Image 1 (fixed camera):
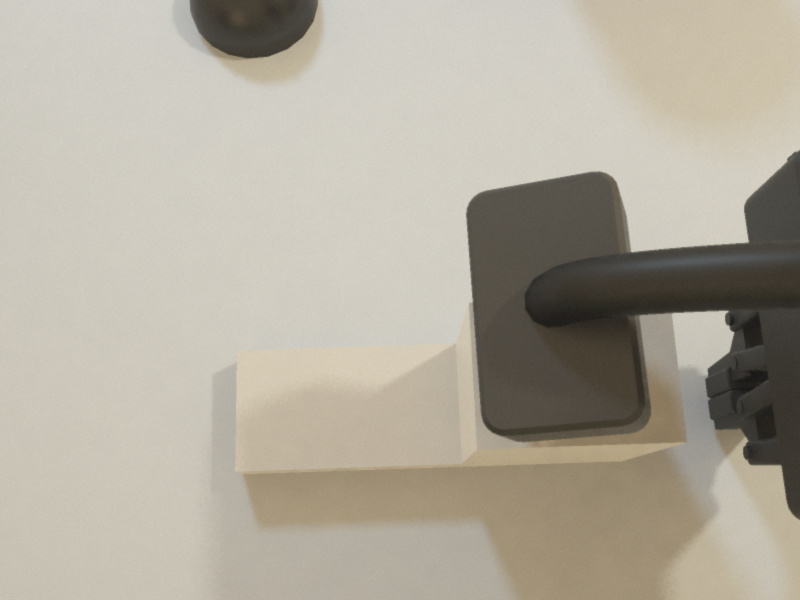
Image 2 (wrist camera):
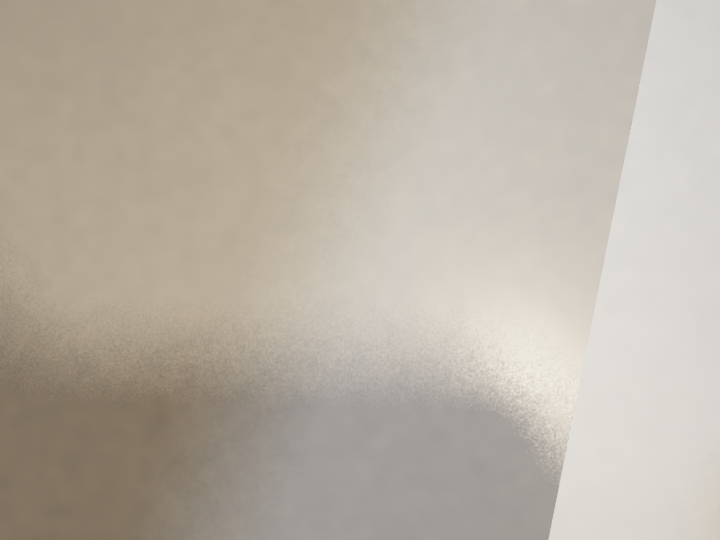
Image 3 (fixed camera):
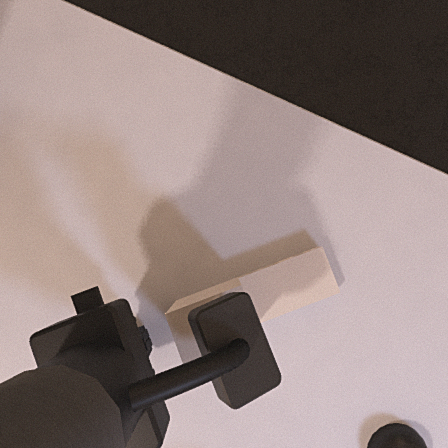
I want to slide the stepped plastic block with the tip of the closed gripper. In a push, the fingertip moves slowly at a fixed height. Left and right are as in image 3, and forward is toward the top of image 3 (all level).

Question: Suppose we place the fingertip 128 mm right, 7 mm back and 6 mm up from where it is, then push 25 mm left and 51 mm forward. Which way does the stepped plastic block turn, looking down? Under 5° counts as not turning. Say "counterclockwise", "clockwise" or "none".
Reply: counterclockwise
